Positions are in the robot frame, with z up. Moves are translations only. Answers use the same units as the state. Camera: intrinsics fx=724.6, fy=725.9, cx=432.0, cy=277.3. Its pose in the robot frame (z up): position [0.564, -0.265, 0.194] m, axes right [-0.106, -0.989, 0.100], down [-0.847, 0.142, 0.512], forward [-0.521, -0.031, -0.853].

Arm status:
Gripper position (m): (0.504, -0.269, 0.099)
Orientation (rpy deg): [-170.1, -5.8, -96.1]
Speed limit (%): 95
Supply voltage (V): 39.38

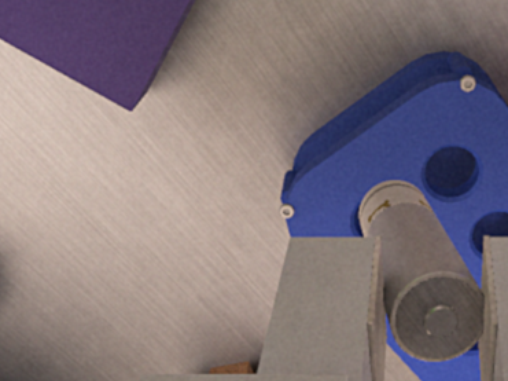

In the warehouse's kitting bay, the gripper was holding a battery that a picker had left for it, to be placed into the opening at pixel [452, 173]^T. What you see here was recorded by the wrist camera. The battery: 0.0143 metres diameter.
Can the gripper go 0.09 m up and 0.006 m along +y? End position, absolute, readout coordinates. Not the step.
(0.504, -0.263, 0.189)
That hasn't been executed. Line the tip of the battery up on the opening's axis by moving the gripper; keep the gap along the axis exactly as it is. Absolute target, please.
(0.485, -0.287, 0.099)
